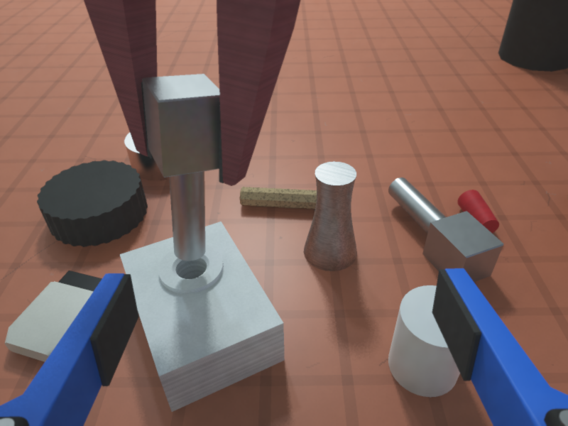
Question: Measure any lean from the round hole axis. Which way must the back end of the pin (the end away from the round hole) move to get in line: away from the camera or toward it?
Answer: Toward it

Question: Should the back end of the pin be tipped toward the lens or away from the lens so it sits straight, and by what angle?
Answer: Toward the lens, 4°

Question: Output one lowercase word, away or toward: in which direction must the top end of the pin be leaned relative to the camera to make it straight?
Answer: toward

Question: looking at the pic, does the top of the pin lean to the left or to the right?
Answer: right

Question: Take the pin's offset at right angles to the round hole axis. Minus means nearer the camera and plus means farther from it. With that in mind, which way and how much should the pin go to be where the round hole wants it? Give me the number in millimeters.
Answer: +2 mm

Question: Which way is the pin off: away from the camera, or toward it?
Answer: toward

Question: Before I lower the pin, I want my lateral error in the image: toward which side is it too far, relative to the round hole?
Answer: The right.

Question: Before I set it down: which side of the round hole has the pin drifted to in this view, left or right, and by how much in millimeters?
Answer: Right, 1 millimeter

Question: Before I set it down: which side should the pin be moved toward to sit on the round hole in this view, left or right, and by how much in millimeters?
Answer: Left, 1 millimeter
